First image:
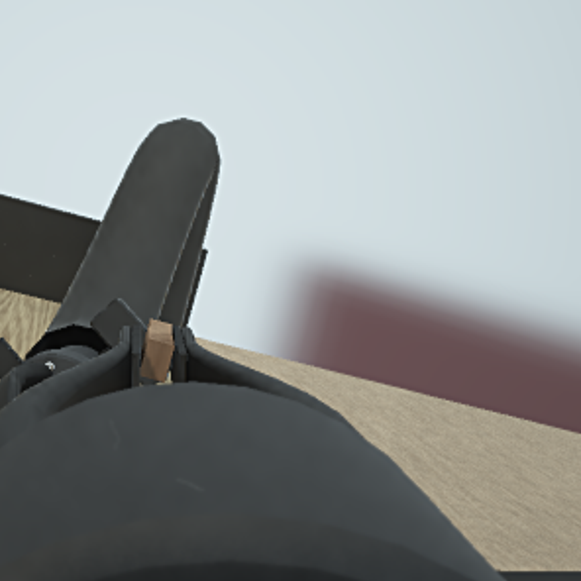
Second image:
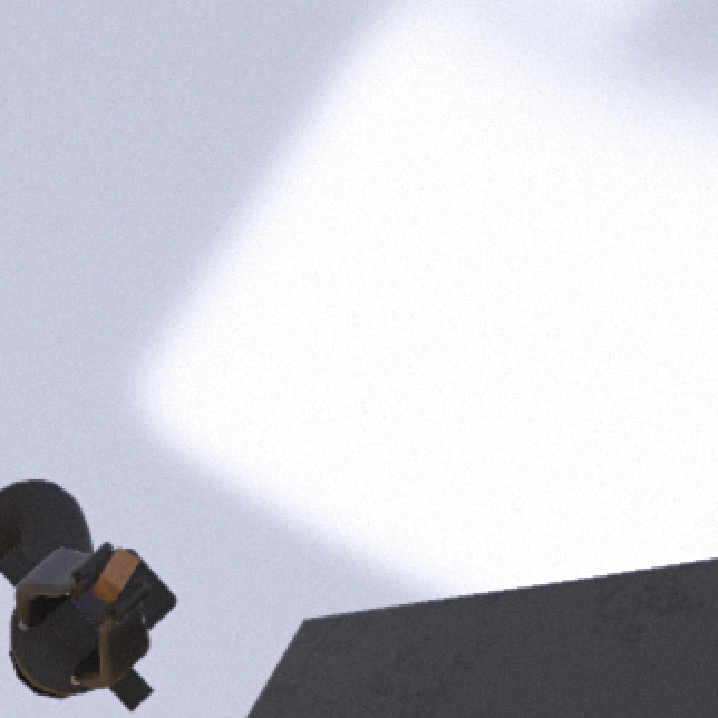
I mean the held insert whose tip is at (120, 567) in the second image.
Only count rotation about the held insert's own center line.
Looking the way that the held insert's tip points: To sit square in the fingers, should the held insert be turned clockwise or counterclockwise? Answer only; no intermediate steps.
counterclockwise

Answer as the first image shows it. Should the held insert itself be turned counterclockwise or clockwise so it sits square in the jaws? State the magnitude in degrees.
counterclockwise, 14.7 deg

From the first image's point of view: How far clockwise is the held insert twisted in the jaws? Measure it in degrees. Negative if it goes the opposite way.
14.7

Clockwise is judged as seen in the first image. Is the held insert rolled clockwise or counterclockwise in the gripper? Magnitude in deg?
clockwise, 14.7 deg
